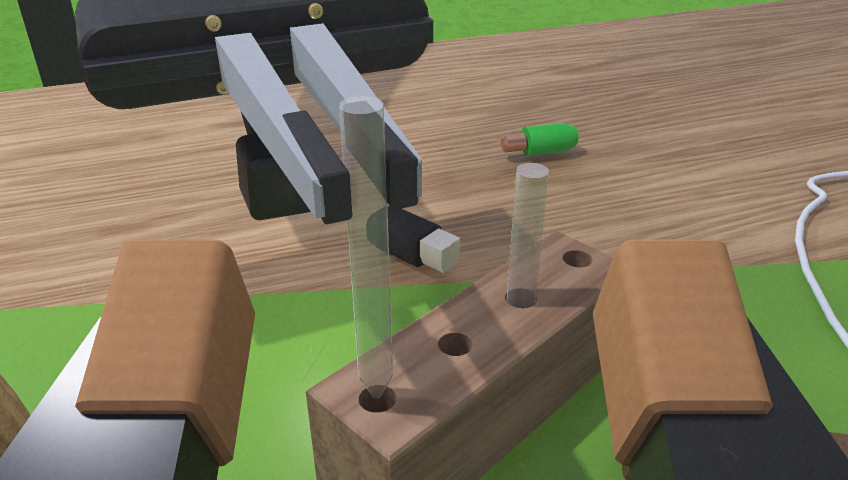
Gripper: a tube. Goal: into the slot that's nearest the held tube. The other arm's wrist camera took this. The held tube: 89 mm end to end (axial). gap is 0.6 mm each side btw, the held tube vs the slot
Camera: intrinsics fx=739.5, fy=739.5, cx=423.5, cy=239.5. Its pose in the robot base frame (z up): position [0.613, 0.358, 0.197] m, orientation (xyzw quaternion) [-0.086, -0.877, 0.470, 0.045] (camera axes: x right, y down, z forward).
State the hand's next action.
It's lined up and straight, so guide it straight in.
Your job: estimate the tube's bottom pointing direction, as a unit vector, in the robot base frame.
[0.00, 0.00, -1.00]
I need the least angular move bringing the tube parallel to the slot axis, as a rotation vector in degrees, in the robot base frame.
[0, 0, 0]
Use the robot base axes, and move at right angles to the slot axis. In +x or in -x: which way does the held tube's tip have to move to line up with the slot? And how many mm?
-x, 0.1 mm
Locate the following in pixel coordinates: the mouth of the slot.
(377, 398)
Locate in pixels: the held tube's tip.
(376, 395)
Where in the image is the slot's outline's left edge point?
(358, 399)
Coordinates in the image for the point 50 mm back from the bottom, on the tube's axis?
(369, 251)
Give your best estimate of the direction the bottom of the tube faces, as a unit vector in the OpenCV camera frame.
[0.00, 0.83, 0.55]
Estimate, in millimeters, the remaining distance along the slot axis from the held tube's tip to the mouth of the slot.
1.3 mm
